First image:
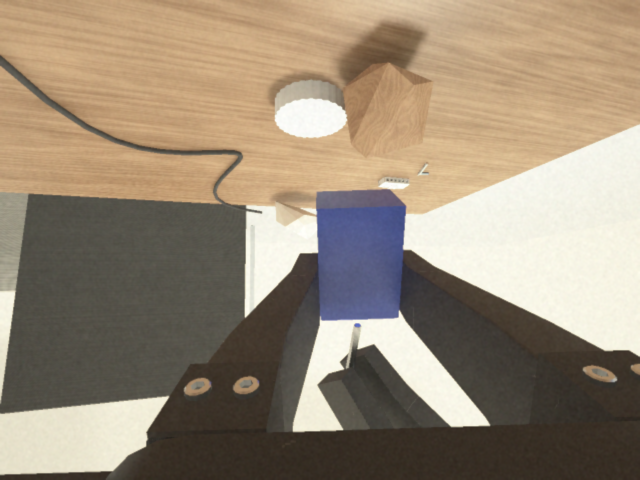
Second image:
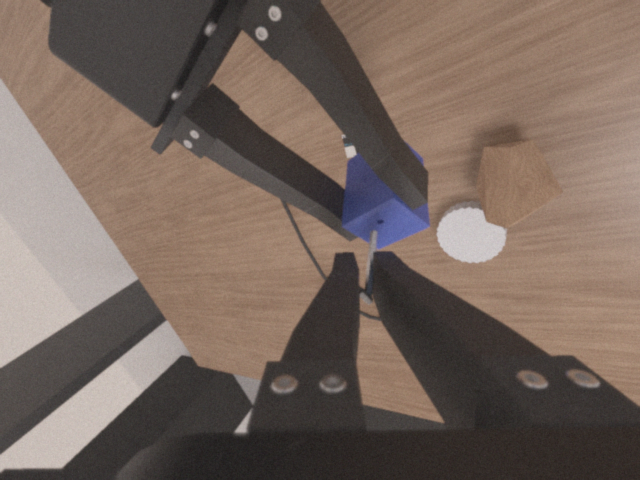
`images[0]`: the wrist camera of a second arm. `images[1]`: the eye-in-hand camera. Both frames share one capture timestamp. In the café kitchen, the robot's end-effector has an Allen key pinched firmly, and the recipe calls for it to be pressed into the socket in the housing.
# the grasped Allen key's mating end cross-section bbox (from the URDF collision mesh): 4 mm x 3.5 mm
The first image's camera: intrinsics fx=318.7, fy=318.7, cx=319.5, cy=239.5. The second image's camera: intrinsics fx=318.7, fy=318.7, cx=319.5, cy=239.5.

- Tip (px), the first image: (357, 325)
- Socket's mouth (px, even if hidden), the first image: (361, 310)
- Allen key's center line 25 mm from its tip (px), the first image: (350, 364)
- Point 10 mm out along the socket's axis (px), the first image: (361, 328)
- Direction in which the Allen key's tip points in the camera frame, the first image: [0.10, -0.91, -0.40]
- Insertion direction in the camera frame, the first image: [-0.03, -0.93, -0.37]
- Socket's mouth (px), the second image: (380, 222)
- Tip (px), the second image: (374, 231)
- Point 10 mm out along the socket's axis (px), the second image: (380, 238)
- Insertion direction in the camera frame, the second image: [0.11, -0.83, 0.55]
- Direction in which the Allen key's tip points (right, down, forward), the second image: [0.16, -0.89, 0.43]
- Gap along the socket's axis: 6.3 mm
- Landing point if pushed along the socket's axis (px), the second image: (374, 221)
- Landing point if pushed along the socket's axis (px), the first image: (357, 313)
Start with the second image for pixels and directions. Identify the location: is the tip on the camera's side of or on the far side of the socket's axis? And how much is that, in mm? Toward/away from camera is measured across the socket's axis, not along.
Camera's side, 0.5 mm
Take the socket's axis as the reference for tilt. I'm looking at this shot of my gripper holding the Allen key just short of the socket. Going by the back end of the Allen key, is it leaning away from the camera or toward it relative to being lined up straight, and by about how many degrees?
Away from the camera, 7°
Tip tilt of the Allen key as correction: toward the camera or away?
As correction, the tip should be tilted 7° away from the camera.
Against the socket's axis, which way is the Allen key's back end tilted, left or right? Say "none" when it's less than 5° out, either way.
none
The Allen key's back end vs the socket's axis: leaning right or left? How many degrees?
Left, 4°
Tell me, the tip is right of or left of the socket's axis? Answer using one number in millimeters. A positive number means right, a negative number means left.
-3.0
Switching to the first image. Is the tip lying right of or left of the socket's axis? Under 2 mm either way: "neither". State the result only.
neither
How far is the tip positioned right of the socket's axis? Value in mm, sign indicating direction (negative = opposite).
-1.6
